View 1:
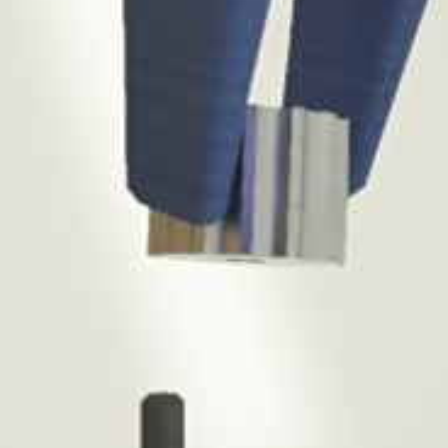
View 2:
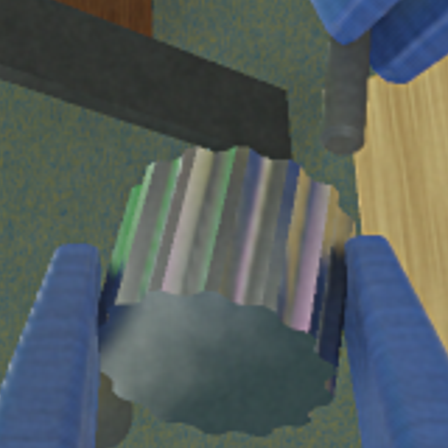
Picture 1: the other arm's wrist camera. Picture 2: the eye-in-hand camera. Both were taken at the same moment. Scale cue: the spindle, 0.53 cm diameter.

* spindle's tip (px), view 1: [162, 393]
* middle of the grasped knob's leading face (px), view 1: [245, 260]
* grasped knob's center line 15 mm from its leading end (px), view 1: [250, 140]
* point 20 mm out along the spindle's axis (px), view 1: [161, 224]
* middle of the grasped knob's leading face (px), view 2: [241, 223]
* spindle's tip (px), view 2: [342, 146]
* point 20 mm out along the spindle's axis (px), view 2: [331, 292]
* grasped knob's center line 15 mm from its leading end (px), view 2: [215, 345]
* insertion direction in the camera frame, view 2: [0.09, -0.63, 0.77]
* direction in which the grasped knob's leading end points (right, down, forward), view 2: [0.15, -0.62, 0.77]
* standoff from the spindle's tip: 16 mm
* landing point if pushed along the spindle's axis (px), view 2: [256, 111]
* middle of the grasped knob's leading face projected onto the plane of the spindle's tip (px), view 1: [246, 388]
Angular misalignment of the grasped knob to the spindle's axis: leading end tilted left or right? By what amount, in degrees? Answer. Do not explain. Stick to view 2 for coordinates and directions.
right, 3.5°
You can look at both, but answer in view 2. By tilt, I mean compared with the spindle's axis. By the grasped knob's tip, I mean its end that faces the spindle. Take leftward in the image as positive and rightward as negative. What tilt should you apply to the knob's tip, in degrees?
3.5°
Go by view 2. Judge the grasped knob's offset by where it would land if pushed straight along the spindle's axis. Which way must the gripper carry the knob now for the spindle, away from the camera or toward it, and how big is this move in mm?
Away from the camera, 4 mm.
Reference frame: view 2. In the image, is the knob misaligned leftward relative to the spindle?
Yes
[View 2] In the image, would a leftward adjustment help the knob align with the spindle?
No
